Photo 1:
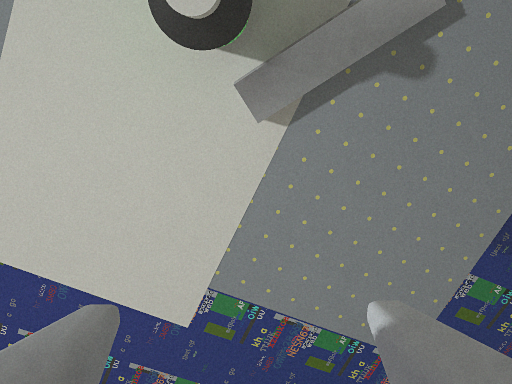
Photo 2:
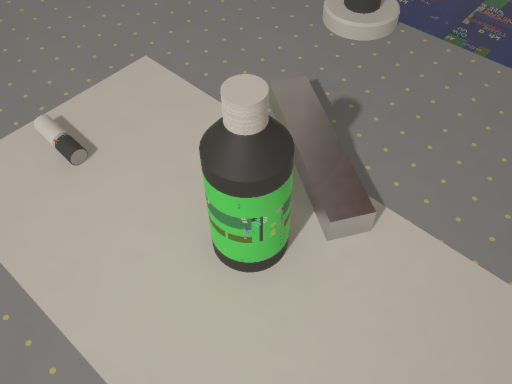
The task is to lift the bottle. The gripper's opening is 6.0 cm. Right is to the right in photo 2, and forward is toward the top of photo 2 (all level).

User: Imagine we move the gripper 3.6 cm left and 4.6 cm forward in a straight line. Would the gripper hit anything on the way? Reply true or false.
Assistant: false
